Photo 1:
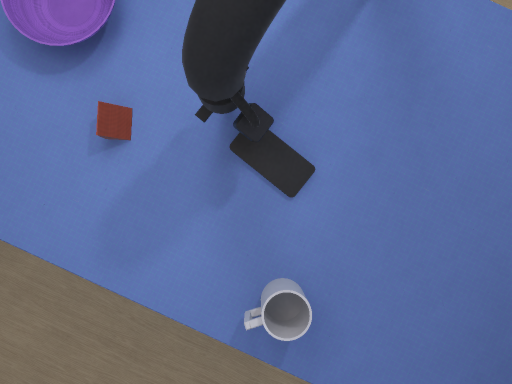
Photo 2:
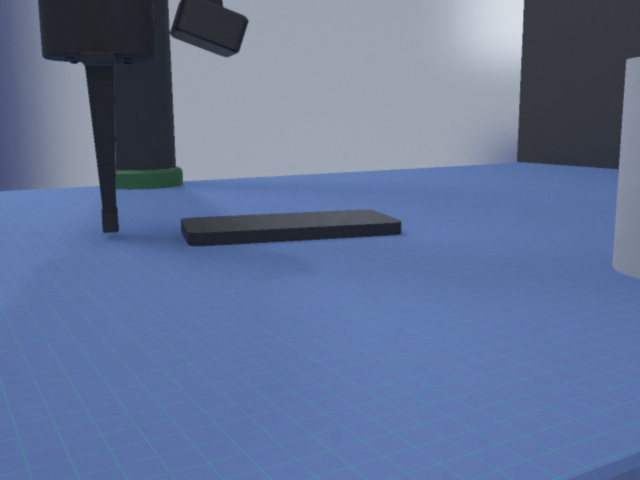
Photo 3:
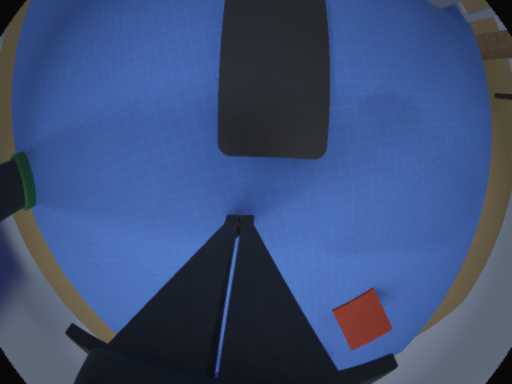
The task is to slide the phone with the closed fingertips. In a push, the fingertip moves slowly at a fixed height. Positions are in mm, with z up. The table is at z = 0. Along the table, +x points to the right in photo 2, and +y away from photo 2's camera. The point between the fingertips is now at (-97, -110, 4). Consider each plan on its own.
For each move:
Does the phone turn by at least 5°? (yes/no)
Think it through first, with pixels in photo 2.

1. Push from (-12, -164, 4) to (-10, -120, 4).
Center of mass: (289, 226)
Path: (229, 244) to (242, 231)
Looking along the push, its line passes 28 mm left of the center of mass.
Pushing on the left turns it clockwise.
Answer: yes

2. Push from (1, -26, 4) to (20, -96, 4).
Center of mass: (289, 226)
Path: (269, 211) to (290, 225)
Looking along the push, its line passes 1 mm left of the center of mass.
That leaves almost no lever to turn it.
Answer: no

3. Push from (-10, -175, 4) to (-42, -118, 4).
Center of mass: (289, 226)
Path: (231, 248) to (192, 231)
Looking along the push, its line passes 64 mm left of the center of mass.
Pushing on the left turns it clockwise.
Answer: yes

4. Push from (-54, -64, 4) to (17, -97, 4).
Center of mass: (289, 226)
Path: (189, 219) to (286, 225)
The line of the push goes through the center of mass.
The fingertip meets that side 49° from head-on, so it slides along it, and the force ends up right of the center of mass.
That turns it counterclockwise.
Answer: yes

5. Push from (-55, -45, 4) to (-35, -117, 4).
Center of mass: (289, 226)
Path: (192, 215) to (204, 231)
Looking along the push, its line passes 57 mm right of the center of mass.
Pushing on the right turns it counterclockwise.
Answer: yes
